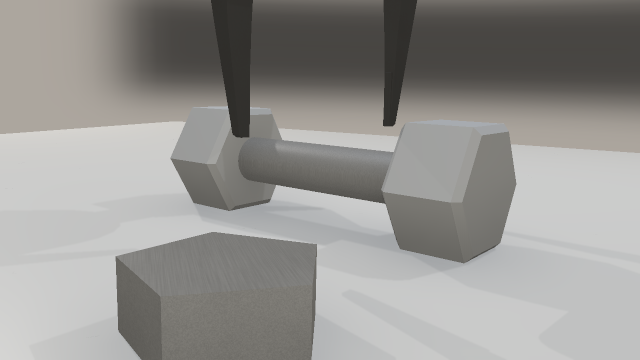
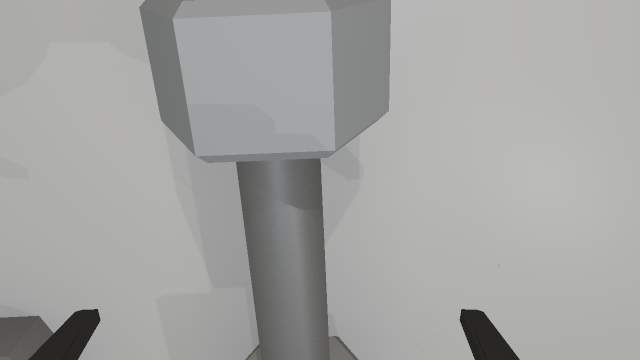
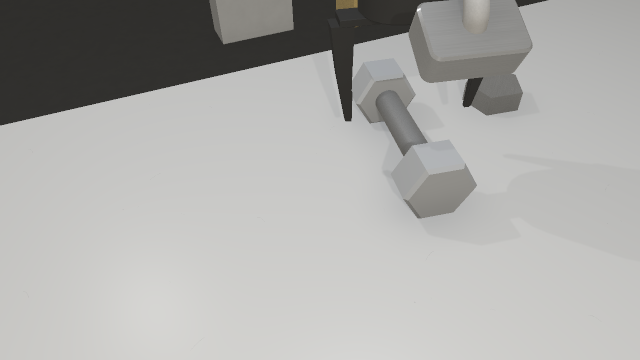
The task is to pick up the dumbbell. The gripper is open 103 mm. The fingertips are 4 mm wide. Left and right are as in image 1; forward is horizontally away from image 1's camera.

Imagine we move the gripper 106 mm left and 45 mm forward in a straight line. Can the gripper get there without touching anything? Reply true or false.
true
